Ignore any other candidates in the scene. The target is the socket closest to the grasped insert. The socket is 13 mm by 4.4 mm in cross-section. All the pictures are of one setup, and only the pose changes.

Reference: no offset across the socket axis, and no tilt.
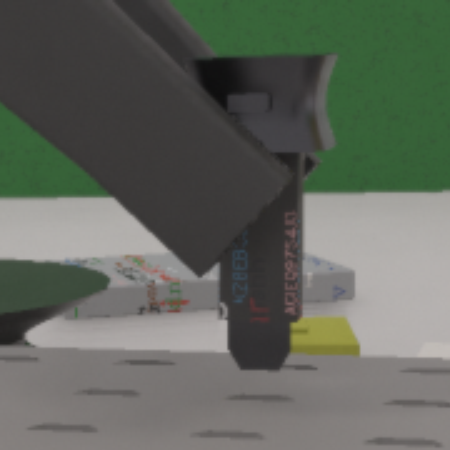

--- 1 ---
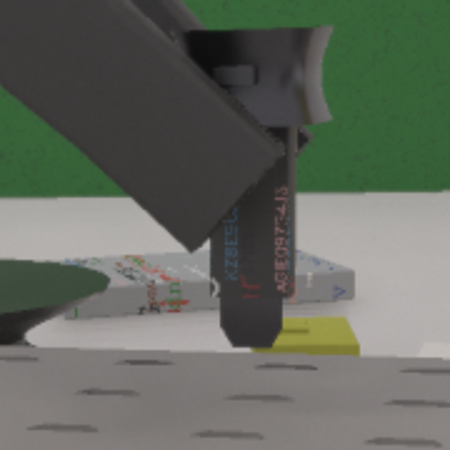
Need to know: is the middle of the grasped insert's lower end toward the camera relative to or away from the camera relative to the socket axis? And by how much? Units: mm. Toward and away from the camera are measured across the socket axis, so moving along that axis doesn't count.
Toward, 1.3 mm

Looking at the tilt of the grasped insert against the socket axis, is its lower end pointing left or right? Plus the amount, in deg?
0.0 deg

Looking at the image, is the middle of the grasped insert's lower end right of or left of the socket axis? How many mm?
Left, 1.4 mm

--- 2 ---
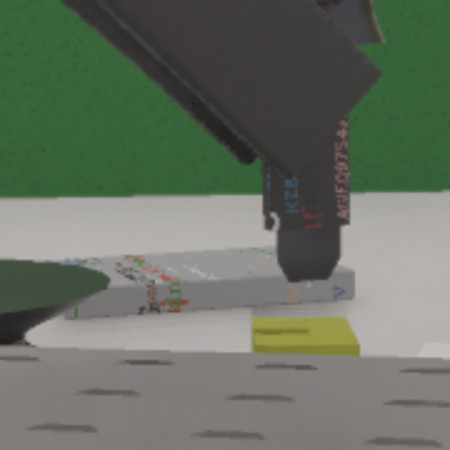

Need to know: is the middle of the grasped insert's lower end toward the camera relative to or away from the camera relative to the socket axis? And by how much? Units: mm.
Toward, 1.2 mm

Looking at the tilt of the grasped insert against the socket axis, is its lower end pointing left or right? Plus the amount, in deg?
Right, 2.1 deg

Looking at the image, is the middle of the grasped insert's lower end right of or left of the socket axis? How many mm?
Right, 8.3 mm

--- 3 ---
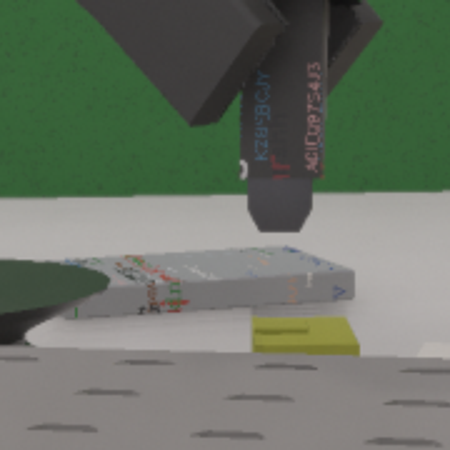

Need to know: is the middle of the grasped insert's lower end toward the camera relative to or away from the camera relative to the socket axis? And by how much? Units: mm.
Away, 4.4 mm

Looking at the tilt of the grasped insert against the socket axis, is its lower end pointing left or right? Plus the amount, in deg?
Left, 1.0 deg

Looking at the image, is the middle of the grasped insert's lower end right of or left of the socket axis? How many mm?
Right, 3.4 mm

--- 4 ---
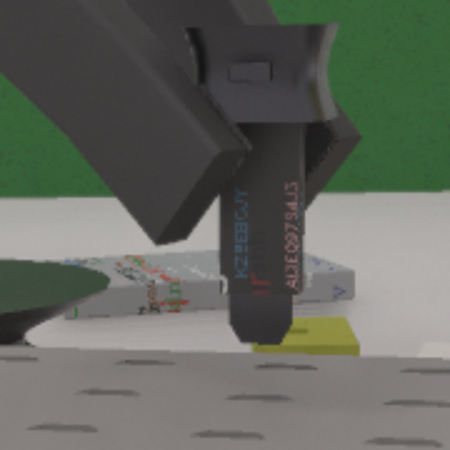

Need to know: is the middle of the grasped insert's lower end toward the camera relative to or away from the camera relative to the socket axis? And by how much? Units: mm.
Toward, 0.7 mm

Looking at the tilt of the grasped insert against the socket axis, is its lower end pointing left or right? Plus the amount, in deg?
0.0 deg

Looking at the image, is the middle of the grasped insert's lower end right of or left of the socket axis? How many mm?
Right, 0.2 mm

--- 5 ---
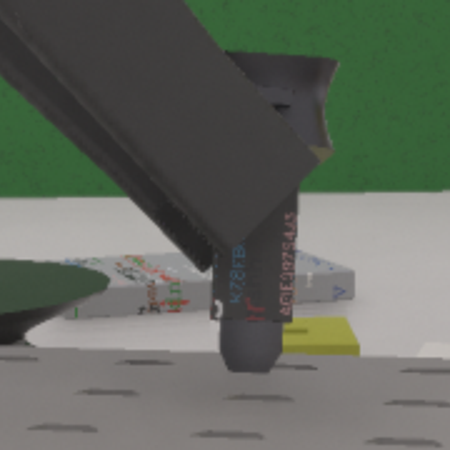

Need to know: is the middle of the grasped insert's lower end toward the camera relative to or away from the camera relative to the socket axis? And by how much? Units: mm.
Toward, 0.4 mm

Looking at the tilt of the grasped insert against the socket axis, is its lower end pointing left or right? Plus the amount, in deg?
Left, 3.0 deg

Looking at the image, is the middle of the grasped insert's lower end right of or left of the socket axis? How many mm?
Left, 2.3 mm

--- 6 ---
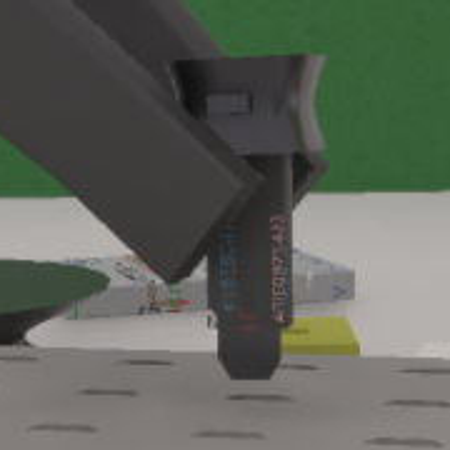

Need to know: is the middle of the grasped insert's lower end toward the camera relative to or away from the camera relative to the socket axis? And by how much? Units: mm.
Toward, 6.8 mm

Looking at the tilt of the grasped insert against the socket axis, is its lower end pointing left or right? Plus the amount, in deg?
Right, 1.1 deg

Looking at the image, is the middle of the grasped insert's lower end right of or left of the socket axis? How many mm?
Left, 1.6 mm

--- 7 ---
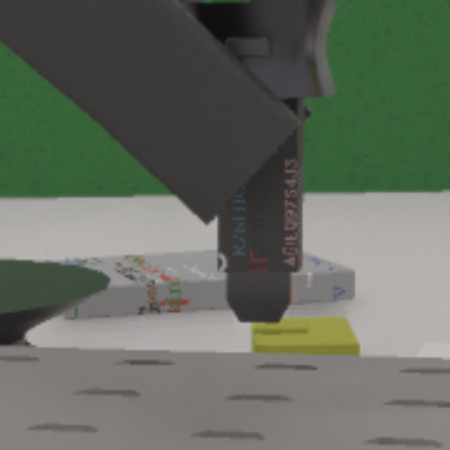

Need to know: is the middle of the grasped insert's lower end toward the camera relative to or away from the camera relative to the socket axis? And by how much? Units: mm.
0.0 mm

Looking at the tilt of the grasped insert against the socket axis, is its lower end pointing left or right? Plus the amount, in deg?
0.0 deg

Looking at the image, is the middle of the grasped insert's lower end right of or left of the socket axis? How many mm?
Left, 0.1 mm
